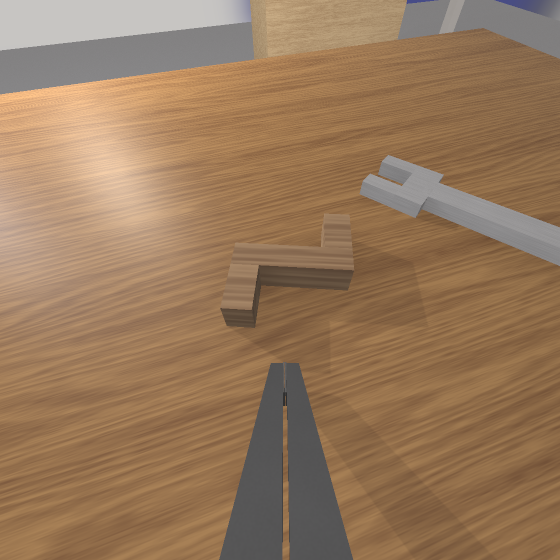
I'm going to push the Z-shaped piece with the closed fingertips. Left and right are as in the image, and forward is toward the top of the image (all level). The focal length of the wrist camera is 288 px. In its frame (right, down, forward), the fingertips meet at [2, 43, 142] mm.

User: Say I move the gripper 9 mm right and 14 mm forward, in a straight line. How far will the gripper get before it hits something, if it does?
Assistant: All the way

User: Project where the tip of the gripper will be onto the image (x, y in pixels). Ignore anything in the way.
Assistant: [301, 340]
